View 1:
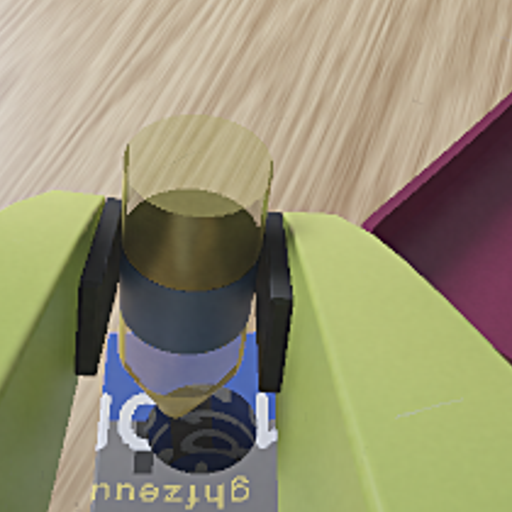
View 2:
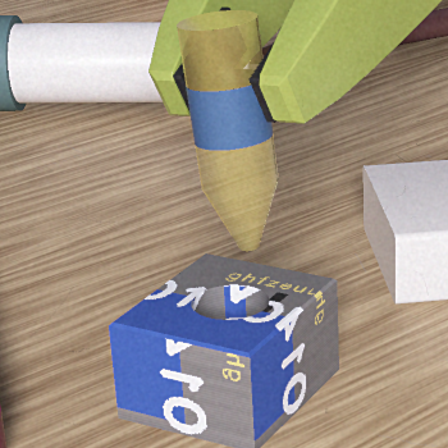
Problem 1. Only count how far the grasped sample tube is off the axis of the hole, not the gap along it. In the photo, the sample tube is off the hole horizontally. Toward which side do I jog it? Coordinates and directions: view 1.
The right side
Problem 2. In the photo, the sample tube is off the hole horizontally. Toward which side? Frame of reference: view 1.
The left side
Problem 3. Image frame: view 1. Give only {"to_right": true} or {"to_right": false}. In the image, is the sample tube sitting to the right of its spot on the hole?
{"to_right": false}
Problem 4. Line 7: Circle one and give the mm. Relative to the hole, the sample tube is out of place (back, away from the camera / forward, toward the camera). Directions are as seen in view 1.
Forward, toward the camera, 3.4 mm
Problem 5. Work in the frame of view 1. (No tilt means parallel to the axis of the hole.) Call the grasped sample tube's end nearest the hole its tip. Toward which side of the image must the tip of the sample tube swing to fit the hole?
Right
